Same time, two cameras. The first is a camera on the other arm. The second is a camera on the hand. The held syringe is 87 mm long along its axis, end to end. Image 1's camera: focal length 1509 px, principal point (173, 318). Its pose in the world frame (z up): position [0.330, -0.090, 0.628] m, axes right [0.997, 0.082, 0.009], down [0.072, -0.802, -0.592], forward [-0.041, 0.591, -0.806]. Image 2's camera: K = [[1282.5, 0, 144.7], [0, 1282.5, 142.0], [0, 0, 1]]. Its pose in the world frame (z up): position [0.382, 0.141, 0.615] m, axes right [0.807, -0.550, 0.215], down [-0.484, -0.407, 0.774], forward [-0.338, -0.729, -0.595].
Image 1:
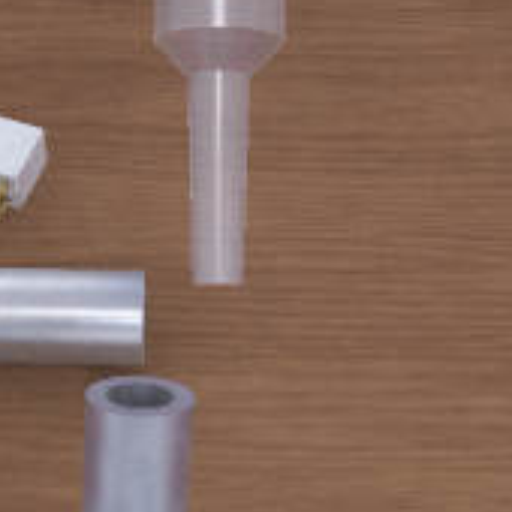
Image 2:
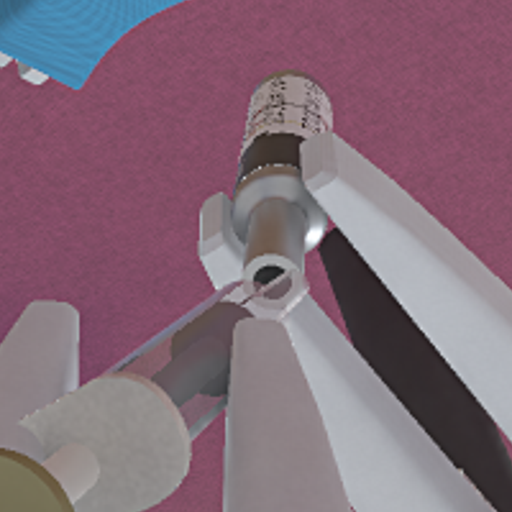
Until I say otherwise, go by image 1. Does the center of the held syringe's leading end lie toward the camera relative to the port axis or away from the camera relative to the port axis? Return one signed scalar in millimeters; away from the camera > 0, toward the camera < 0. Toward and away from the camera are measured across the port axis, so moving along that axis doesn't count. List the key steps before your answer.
Image 1: tip at (217, 284), port at (140, 395)
Image 2: tip at (294, 284), port at (272, 282)
Let g be the gap along the axis, d the offset away from image 1's camera, and s the offset to the right in image 1
s ≈ 6.0 mm
In image 1 it looks 9.7 mm out along the axis: 0.93 g + 0.37 d - 0.01 s = 9.7
In image 2 it looks 0.0 mm out along the axis: 0.5 g - 0.66 d - 0.56 s = 0.0
Solving: g = 9.6 mm, d = 2.2 mm
Answer: 2.2
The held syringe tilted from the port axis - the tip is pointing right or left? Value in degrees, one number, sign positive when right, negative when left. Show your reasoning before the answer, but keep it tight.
Tip at (217, 284)
20 mm back along its center line: (219, 51)
If it were straight, that would be at (233, 48)
The difference has a component of 12.0 px left
At about 12.02 px/mm, that's 12.0 / 12.02 = 1.0 mm
Its back end leans asin(1.0 / 20) = 3° that way, so its tip points right
Answer: 3
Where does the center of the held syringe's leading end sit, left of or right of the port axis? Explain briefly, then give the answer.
Tip at (217, 284), port at (140, 395)
Gap along the axis ≈ 9.7 mm
Pushed straight in, it lands at (210, 390)
Its miss has a component of 69.4 px right
Scale that way ≈ 11.58 px/mm
Offset = 69.4 / 11.58 = 6.0 mm
Answer: right
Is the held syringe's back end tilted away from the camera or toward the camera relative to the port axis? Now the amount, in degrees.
away, 20°
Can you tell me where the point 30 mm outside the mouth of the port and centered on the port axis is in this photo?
(158, 44)
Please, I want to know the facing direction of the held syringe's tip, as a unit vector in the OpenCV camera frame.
[-0.01, 1.00, -0.04]
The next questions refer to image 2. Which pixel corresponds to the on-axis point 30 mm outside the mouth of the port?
(260, 396)
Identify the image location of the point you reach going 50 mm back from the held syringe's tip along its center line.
(164, 393)
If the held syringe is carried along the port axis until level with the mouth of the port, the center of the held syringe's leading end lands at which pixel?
(296, 252)
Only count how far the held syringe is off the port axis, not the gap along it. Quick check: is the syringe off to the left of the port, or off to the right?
It's off to the right.
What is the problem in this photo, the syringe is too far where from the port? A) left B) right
B
